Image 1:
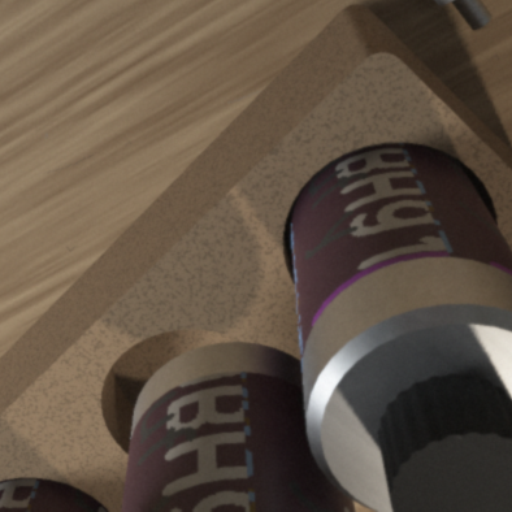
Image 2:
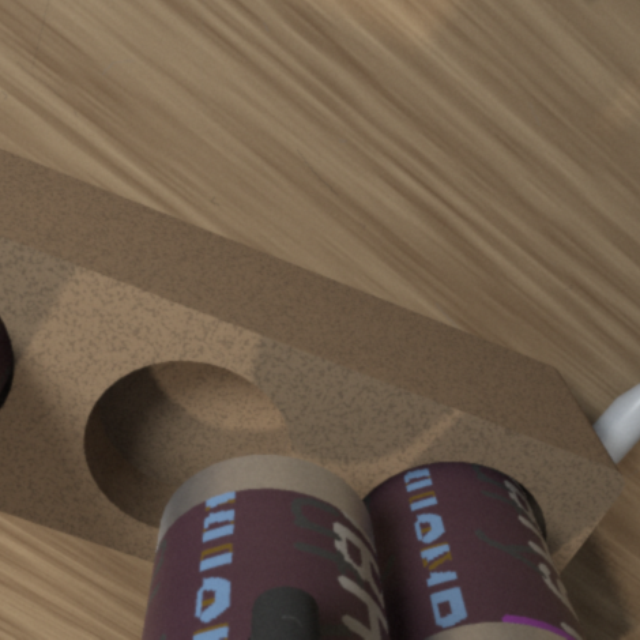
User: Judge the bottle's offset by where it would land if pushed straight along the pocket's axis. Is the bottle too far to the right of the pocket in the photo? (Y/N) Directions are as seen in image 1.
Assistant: Y
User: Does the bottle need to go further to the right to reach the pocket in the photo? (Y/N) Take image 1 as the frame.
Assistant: N
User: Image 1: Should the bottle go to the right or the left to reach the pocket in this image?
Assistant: The left
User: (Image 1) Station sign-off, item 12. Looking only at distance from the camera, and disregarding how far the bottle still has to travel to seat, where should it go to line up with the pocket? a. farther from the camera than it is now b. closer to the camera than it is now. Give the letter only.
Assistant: a
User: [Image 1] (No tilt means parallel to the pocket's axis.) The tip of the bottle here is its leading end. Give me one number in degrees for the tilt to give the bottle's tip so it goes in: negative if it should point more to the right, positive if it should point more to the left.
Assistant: -3°
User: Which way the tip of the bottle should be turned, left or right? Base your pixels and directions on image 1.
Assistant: It should be turned to the right.
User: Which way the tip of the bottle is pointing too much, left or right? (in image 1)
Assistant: It points too much to the left.
